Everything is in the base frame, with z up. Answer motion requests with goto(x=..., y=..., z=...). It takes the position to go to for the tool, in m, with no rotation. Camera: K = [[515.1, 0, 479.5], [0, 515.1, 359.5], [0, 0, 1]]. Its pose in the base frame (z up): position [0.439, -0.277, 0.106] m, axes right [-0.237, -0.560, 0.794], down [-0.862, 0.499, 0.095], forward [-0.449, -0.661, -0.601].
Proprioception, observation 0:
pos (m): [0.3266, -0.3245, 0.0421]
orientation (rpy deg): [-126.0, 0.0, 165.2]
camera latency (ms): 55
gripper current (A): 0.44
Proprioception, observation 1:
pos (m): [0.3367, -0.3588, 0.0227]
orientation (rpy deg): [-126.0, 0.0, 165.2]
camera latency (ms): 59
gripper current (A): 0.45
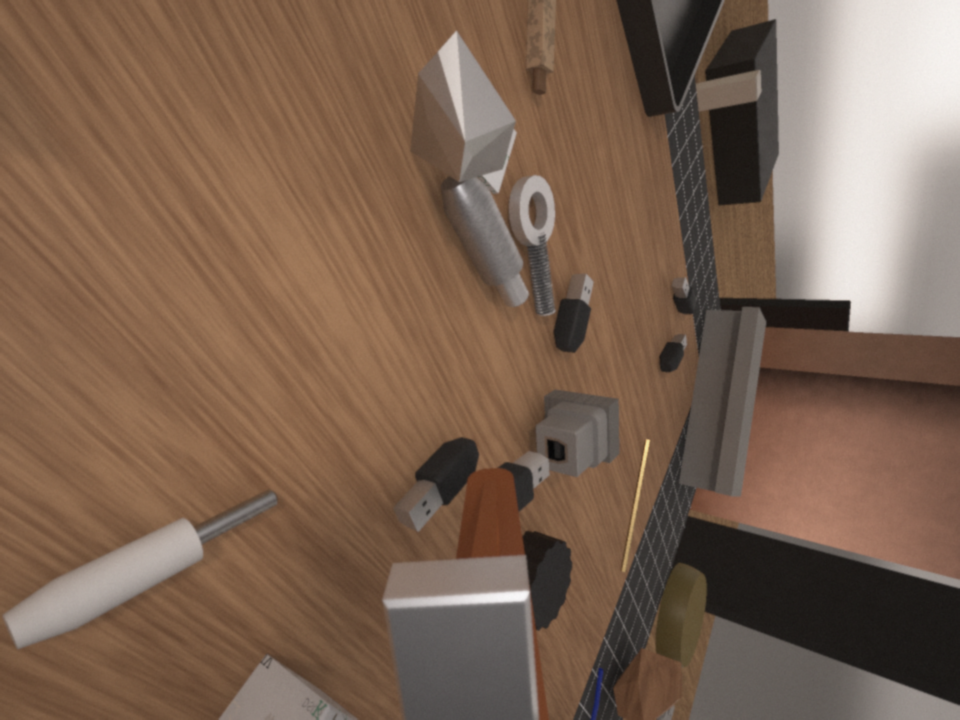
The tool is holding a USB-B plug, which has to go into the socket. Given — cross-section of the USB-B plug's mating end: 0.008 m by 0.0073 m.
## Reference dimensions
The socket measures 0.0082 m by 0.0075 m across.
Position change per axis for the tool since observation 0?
[0.0101, -0.0343, -0.0194]

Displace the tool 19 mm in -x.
goto(x=0.3177, y=-0.3588, z=0.0227)
